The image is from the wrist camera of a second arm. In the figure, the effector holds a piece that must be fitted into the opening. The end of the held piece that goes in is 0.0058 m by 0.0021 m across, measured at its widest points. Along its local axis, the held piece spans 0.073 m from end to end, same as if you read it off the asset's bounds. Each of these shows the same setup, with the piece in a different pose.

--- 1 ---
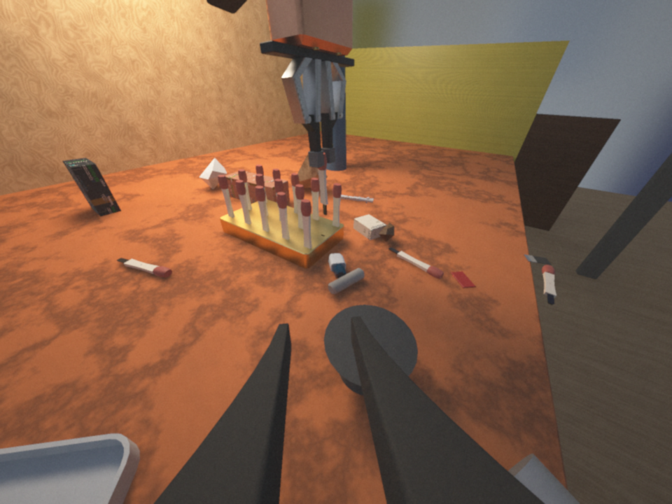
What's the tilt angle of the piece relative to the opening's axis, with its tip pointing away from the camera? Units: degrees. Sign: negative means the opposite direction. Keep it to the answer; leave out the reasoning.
4.4

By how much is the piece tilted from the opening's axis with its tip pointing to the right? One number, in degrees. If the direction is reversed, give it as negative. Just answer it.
3.6

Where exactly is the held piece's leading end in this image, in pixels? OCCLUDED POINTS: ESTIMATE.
(325, 214)

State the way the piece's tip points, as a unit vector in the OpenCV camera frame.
[0.03, 0.77, 0.64]

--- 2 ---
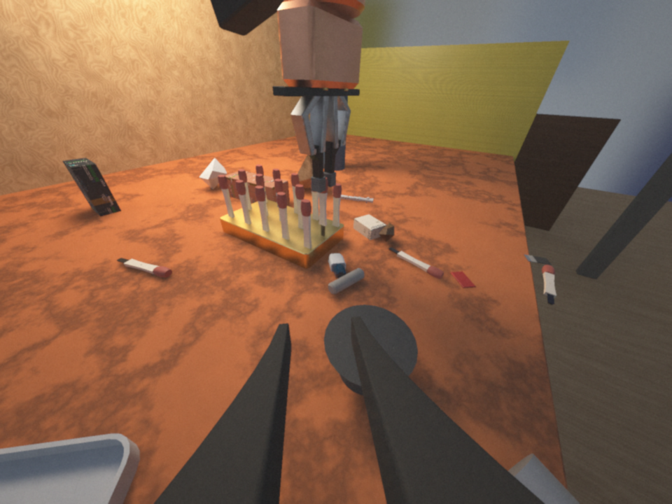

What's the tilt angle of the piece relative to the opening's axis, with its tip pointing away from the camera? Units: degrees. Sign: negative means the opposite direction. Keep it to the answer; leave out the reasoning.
0.0

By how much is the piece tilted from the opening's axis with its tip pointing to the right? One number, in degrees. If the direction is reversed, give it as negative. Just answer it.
0.0

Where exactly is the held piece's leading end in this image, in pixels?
(322, 235)

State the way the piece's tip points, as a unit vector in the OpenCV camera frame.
[-0.03, 0.82, 0.58]
